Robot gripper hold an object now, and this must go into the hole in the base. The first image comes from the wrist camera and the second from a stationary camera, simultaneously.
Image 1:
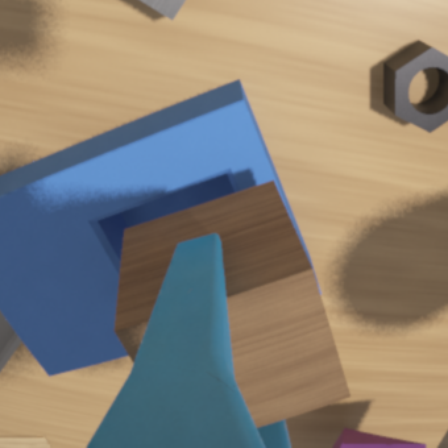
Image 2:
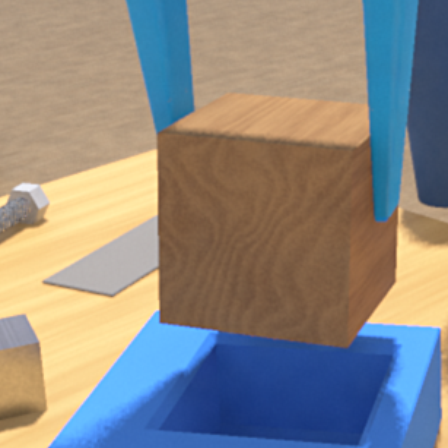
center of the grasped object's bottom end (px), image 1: (222, 266)
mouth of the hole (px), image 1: (188, 257)
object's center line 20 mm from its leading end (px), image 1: (230, 307)
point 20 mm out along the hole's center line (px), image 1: (186, 293)
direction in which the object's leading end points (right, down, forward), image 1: [-0.15, -0.34, 0.93]
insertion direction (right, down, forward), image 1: [-0.07, -0.33, 0.94]
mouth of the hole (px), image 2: (280, 384)
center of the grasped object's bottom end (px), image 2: (282, 302)
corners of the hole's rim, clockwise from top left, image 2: (215, 336), (393, 347), (356, 441), (155, 425)
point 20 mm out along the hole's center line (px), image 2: (275, 304)
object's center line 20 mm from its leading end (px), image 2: (283, 221)
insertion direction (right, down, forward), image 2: [0.04, 0.95, 0.31]
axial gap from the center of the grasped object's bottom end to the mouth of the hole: 14.9 mm
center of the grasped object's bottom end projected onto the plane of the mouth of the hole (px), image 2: (285, 359)
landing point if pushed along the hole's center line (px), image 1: (221, 240)

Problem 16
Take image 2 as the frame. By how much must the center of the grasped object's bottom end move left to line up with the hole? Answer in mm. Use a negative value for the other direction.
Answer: +1.6

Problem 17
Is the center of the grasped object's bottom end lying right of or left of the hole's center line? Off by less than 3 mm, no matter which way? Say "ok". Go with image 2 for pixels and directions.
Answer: ok

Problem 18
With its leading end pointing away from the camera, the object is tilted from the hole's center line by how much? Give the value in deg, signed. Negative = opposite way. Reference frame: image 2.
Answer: -3

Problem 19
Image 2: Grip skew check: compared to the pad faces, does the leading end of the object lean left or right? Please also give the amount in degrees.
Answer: left, 3°

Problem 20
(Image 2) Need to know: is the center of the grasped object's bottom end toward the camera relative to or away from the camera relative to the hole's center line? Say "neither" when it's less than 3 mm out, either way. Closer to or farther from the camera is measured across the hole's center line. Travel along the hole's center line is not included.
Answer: away

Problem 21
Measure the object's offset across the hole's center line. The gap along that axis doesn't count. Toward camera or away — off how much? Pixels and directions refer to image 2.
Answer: 12.6 mm away from the camera.

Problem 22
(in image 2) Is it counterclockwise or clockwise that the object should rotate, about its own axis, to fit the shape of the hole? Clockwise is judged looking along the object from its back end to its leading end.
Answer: counterclockwise

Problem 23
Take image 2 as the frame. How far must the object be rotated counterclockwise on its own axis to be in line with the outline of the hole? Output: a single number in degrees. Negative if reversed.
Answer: +4

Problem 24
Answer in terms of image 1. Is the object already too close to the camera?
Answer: Yes

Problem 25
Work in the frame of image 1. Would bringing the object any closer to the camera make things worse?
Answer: Yes
